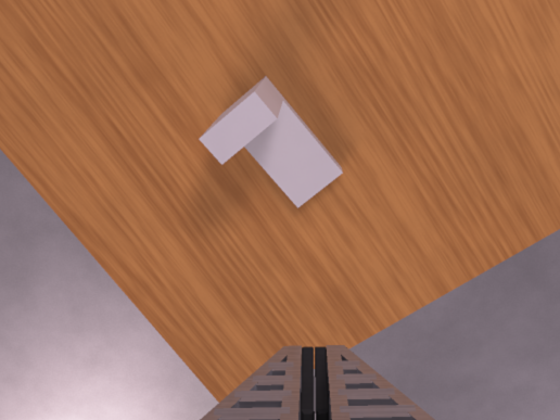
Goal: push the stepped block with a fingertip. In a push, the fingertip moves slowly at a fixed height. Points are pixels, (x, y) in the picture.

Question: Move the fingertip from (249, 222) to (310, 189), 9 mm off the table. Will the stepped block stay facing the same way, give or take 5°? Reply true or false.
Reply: false
